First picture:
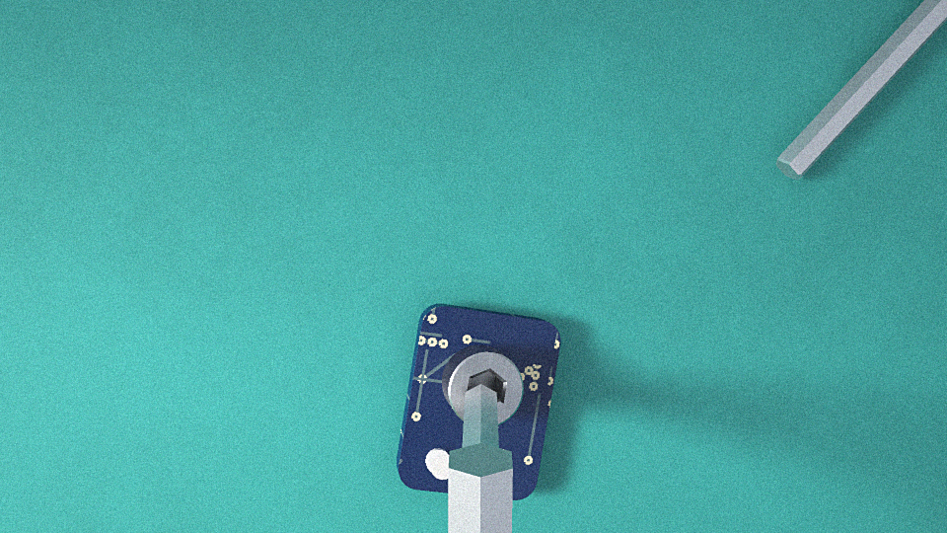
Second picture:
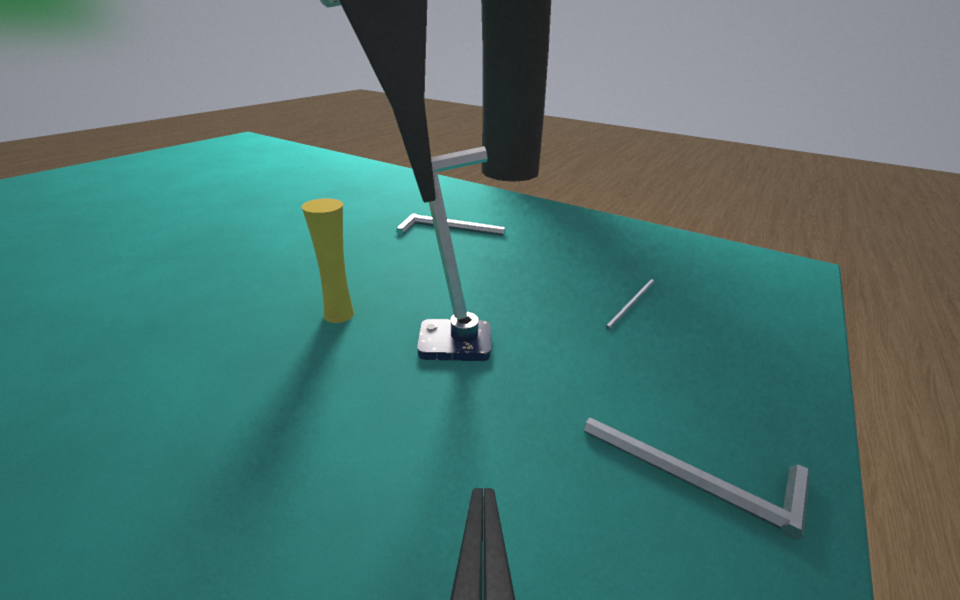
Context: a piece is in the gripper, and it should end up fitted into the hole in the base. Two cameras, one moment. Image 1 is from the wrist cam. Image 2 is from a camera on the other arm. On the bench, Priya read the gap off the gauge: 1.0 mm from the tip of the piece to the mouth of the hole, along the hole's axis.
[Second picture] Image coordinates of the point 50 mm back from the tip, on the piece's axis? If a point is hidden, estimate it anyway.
(442, 232)
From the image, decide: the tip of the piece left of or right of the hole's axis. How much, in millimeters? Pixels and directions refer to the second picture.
left, 2 mm
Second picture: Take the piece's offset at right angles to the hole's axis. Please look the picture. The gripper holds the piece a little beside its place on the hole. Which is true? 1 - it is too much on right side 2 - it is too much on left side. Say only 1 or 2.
2
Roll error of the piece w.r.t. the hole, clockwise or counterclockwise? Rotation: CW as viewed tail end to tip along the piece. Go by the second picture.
counterclockwise
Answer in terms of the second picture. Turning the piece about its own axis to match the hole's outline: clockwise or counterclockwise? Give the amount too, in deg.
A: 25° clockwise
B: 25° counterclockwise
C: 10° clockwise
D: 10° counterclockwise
C
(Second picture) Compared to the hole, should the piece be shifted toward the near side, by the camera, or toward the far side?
Toward the near side, 1 mm.
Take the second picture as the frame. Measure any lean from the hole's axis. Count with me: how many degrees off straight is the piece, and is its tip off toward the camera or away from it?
9 degrees, toward the camera.
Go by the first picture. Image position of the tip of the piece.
(480, 400)
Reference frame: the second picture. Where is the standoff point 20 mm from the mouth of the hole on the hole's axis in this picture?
(465, 289)
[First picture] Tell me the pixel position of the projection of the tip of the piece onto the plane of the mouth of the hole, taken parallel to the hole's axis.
(479, 399)
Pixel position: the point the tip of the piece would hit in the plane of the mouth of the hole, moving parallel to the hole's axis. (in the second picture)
(461, 318)
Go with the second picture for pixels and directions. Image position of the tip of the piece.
(461, 317)
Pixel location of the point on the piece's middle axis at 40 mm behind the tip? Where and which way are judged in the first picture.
(480, 497)
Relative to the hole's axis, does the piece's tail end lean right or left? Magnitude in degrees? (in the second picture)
left, 12°
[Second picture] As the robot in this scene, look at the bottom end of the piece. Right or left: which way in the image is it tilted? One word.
right
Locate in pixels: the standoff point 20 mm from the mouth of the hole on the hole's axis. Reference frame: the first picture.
(507, 412)
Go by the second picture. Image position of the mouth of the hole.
(464, 319)
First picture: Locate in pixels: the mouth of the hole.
(486, 390)
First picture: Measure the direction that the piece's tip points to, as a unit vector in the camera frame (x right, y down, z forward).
[0.01, -0.25, 0.97]
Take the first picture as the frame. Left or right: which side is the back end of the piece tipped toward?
Left
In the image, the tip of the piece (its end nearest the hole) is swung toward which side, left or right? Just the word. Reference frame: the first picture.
right
